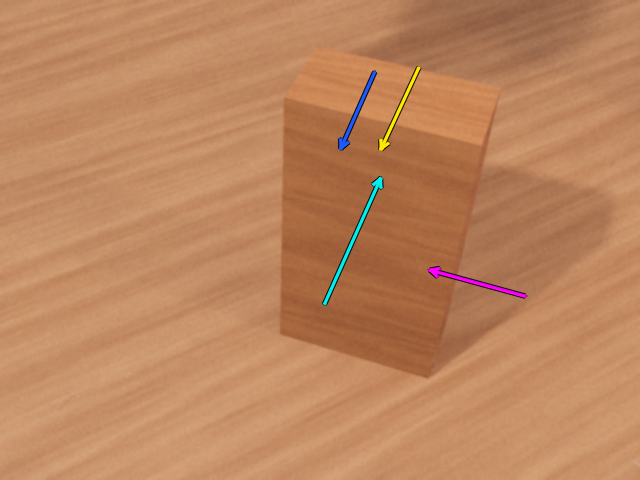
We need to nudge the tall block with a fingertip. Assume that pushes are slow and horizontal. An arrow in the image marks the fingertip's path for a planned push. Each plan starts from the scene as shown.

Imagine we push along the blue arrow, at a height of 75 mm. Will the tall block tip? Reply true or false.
true

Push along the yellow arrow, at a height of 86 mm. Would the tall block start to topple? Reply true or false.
true
